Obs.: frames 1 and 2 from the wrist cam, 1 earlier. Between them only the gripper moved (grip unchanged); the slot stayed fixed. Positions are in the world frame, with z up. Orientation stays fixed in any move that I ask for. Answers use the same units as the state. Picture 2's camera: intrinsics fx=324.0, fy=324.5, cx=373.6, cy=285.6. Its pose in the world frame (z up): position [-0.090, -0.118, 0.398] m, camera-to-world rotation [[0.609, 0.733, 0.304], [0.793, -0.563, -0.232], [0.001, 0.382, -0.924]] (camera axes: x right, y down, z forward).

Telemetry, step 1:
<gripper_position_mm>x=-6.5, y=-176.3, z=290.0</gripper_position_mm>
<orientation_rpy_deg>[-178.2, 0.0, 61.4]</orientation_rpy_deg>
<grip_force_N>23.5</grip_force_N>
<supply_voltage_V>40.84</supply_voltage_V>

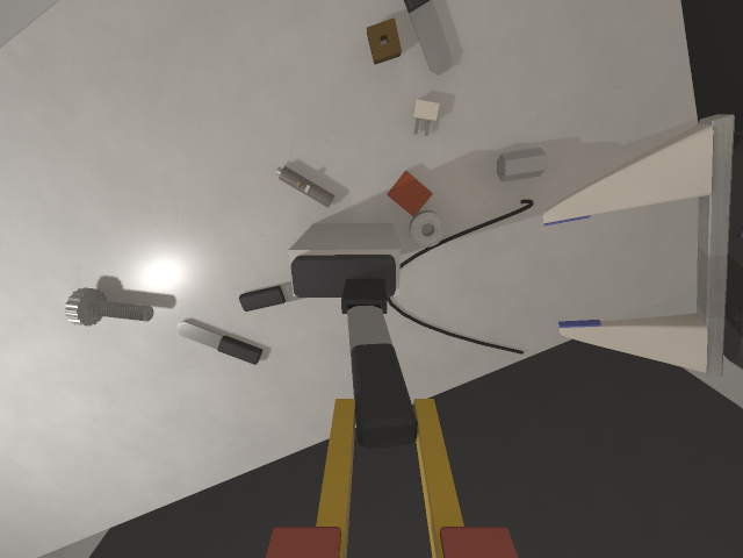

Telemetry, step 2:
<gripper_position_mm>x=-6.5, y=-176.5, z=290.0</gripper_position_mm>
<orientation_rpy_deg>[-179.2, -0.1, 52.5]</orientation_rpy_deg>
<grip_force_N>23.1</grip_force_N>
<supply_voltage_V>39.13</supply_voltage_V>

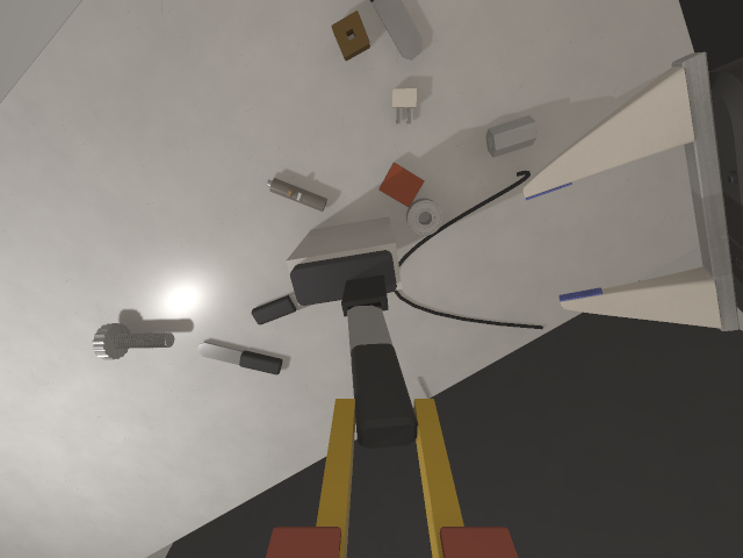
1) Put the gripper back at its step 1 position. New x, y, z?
x=-6.5, y=-176.3, z=290.0
